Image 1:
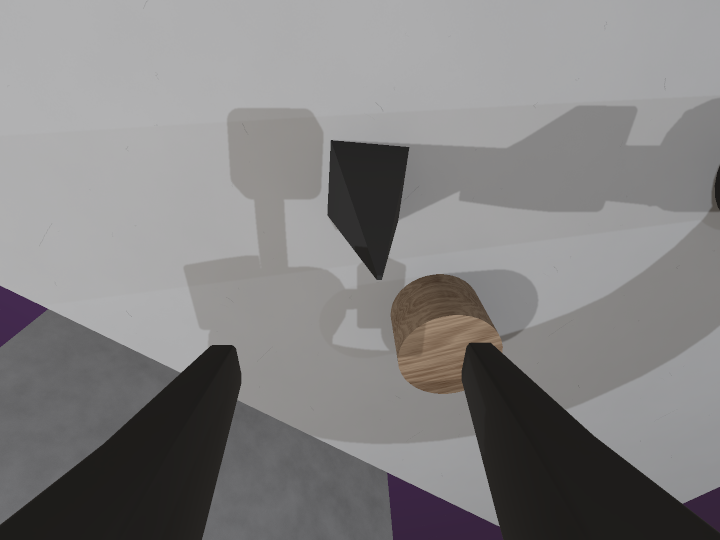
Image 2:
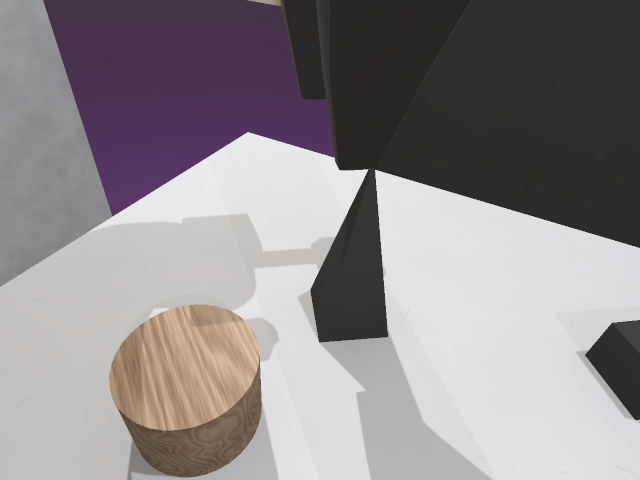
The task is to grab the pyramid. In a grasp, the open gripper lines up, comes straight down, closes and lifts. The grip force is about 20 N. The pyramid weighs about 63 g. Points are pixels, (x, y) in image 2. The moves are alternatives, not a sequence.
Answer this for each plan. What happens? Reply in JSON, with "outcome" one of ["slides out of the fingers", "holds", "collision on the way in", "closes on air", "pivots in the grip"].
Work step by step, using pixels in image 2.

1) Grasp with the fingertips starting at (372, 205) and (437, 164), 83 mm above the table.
Way in: a finger hits the pyramid at (371, 167).
Answer: {"outcome": "collision on the way in"}

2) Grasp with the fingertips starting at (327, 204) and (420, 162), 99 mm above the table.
Way in: clear.
The fingers overlap it by 9 mm from their tips.
Width at the pads: 6 mm
Once gripped, the pads press on it about 15° from head-on.
Weight: about 63 g
Center of mass: (352, 282), 0 mm horizontally from the middle of where it's gripped
The pads can hold that.
Answer: {"outcome": "holds"}

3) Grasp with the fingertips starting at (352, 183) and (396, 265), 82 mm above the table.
Way in: clear.
The fingers overlap it by 25 mm from their tips.
Width at the pads: 12 mm
Once gripped, the pads press on it about 10° from head-on.
Weight: about 63 g
Center of mass: (352, 282), 0 mm horizontally from the middle of where it's gripped
The pads can hold that.
Answer: {"outcome": "holds"}
